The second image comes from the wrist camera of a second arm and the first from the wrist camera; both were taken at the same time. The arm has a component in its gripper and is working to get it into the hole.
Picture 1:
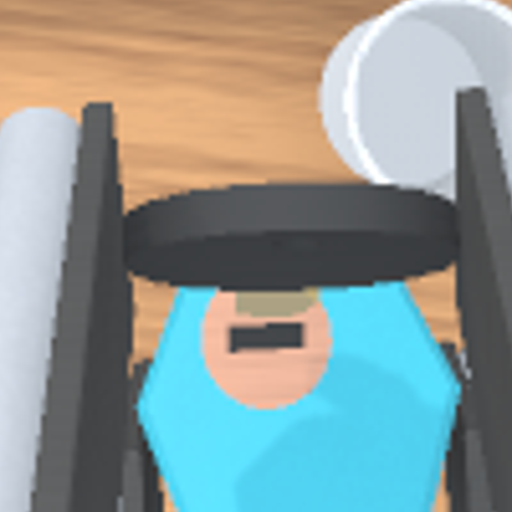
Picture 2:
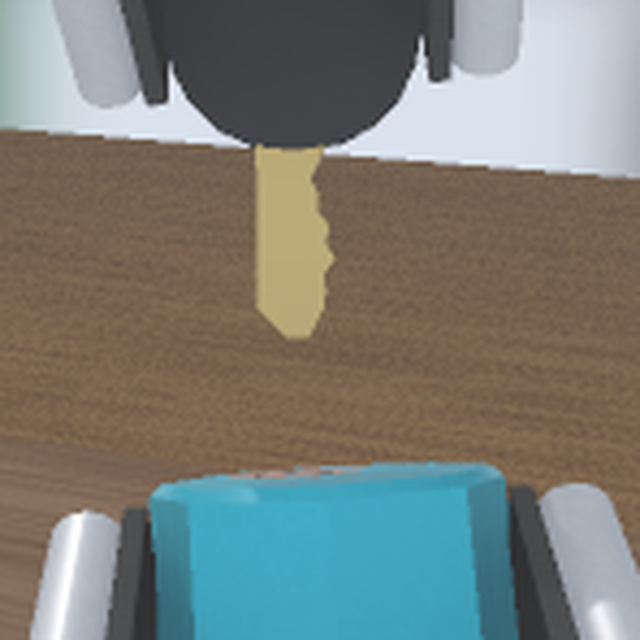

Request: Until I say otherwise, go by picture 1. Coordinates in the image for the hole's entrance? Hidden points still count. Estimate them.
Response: (266, 336)
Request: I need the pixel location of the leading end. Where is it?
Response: (274, 304)
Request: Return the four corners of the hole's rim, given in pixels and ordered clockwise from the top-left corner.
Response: (226, 326), (303, 321), (305, 347), (228, 352)
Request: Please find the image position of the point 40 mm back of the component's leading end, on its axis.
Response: (295, 223)
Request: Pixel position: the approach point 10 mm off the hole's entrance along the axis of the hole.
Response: (263, 311)
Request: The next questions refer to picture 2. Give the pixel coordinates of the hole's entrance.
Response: (295, 473)
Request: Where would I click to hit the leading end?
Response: (298, 336)
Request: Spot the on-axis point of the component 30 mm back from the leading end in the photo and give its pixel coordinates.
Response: (293, 51)
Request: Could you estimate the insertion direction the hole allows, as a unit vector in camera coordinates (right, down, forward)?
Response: [0.06, 0.97, -0.22]
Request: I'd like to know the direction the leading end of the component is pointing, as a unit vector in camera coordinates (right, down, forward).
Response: [0.01, 0.99, -0.11]
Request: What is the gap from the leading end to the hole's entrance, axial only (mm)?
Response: 14 mm
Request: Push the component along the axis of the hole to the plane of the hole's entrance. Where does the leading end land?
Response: (308, 472)
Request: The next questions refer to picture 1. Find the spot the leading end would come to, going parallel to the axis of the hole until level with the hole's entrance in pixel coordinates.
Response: (278, 339)
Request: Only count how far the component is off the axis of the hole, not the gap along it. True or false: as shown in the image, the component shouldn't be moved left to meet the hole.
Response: False
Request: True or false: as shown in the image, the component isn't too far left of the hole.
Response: True
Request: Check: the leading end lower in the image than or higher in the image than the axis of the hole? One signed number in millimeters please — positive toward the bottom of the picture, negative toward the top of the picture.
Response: 0
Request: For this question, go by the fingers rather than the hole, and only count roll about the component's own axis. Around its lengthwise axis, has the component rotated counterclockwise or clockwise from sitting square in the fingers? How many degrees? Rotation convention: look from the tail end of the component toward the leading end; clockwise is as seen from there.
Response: 0°
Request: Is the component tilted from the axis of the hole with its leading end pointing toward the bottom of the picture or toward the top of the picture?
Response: Up
